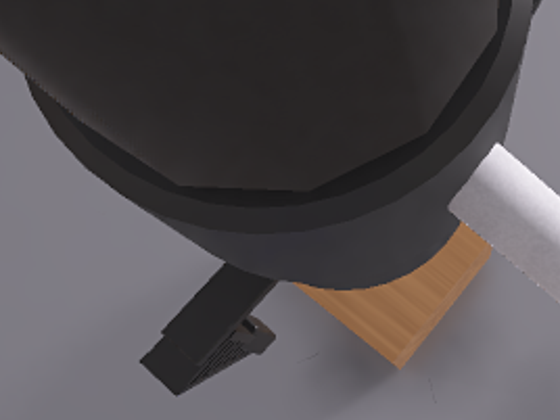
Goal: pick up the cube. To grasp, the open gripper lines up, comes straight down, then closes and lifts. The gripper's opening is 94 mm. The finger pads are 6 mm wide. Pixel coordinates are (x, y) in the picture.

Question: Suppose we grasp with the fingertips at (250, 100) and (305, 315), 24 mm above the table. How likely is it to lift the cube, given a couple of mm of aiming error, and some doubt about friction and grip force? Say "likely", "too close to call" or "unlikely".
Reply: unlikely
